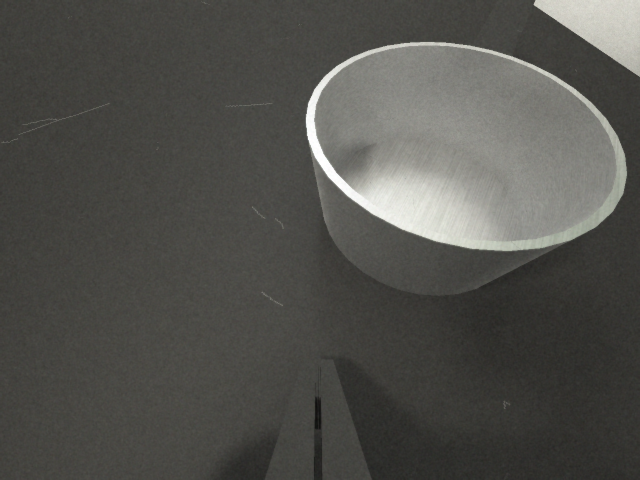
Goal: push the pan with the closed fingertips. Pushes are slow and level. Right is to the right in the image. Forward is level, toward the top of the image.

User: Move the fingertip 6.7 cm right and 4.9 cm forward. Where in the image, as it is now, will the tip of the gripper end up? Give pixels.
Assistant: [452, 267]

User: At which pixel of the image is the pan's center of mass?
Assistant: [434, 170]

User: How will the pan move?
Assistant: It slides, and turns counterclockwise by about 15° (seen from above).

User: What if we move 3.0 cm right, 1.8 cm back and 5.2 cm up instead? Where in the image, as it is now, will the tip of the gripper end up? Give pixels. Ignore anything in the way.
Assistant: [441, 423]

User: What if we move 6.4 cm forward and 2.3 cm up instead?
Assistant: [318, 215]
